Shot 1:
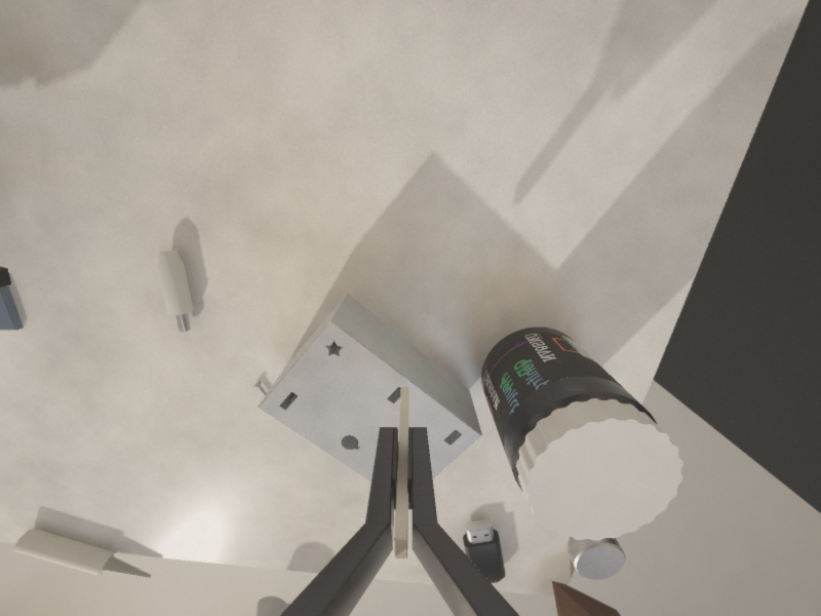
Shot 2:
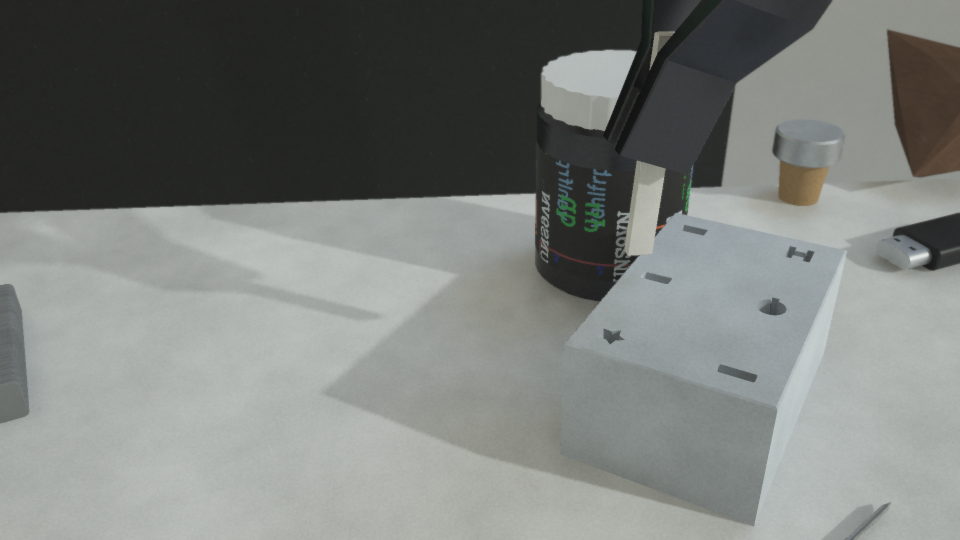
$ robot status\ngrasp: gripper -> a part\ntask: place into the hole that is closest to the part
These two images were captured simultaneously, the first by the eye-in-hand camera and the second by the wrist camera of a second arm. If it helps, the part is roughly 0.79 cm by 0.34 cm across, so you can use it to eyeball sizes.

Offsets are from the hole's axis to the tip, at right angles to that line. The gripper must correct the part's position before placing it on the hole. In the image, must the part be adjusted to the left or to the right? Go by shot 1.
To the left

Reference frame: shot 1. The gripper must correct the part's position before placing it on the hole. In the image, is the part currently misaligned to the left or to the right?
To the right

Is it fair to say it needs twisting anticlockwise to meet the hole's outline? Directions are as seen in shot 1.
No

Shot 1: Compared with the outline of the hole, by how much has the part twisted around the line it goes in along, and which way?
Anticlockwise, 41°.

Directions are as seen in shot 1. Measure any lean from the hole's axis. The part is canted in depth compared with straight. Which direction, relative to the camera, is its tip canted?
Toward the camera

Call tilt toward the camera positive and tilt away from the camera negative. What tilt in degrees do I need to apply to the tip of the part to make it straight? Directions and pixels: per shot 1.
-3°

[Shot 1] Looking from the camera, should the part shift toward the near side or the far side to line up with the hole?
Far side

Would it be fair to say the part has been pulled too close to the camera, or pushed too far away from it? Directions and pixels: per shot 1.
pulled
